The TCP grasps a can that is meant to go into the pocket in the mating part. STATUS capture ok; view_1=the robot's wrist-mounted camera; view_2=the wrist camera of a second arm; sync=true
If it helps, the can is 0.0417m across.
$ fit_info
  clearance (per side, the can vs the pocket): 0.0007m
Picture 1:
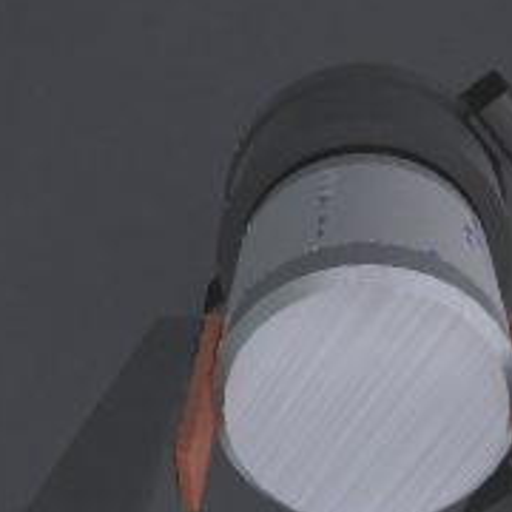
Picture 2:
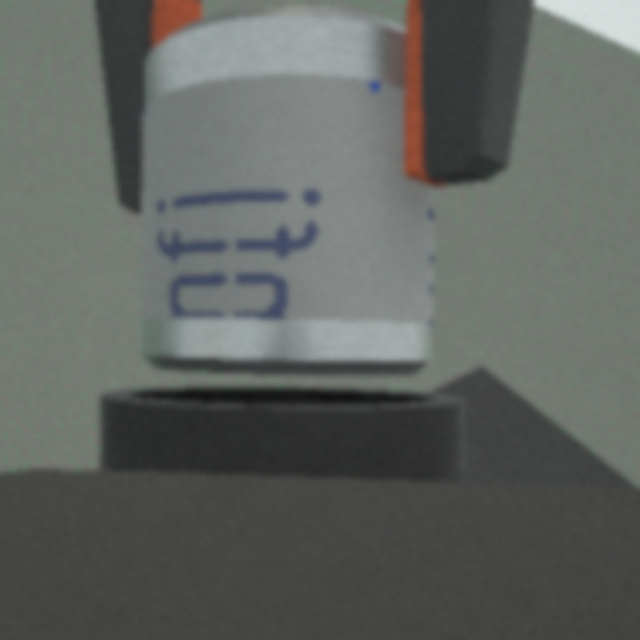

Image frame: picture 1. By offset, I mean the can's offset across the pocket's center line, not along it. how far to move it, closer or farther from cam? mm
farther, 0.9 mm

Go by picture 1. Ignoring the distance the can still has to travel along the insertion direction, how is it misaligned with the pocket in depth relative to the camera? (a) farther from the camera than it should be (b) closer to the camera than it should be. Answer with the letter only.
b

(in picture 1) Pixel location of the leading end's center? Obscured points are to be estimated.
(364, 266)

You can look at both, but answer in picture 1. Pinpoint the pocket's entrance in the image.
(364, 262)

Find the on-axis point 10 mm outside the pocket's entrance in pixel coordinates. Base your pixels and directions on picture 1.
(364, 288)

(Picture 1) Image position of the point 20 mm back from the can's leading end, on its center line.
(365, 323)

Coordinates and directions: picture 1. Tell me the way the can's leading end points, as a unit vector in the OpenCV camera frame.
[0.00, -0.45, 0.89]

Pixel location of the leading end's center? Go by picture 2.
(283, 370)

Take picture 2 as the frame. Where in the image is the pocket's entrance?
(279, 394)

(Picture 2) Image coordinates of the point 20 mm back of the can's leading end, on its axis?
(286, 232)

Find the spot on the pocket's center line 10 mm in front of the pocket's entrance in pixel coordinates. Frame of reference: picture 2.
(280, 325)

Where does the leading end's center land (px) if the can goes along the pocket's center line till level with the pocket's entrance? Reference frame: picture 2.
(283, 394)

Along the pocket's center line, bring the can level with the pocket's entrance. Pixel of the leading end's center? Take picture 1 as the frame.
(364, 257)
